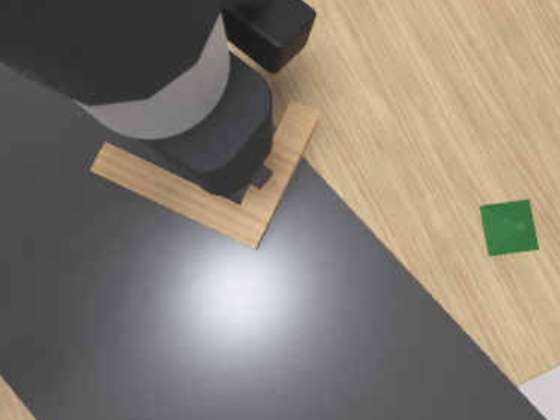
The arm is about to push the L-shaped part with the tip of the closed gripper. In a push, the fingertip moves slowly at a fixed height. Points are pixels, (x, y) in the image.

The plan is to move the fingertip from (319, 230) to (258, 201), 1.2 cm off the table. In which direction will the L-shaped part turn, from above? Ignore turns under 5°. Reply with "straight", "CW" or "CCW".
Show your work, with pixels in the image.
In the image, it goes mostly left.
The center of mass is at (221, 183).
The push's line passes through the center of mass.
Pushing left, through the center of mass, slides it with almost no turn.
Answer: straight
